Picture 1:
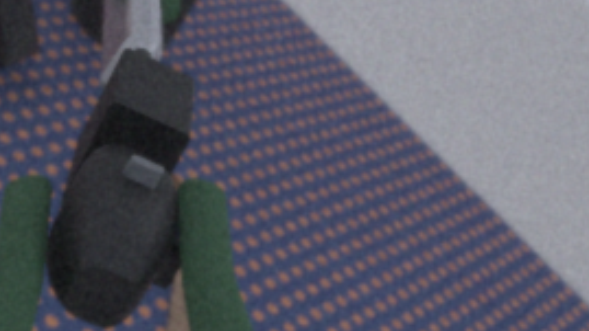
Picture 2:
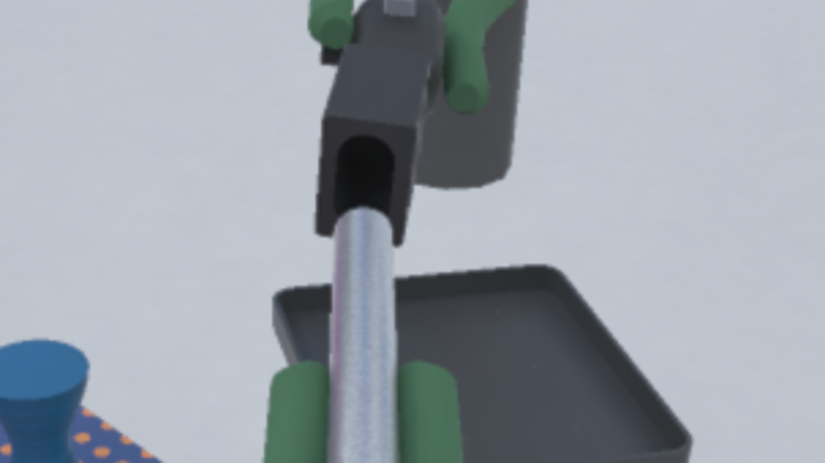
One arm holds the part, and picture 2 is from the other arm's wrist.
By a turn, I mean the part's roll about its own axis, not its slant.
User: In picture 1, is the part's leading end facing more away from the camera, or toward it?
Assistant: away
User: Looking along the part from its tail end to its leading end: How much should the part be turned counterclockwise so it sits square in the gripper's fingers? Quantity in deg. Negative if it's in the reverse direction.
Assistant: 23
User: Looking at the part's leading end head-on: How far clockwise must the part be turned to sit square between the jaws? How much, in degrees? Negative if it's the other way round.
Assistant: 23
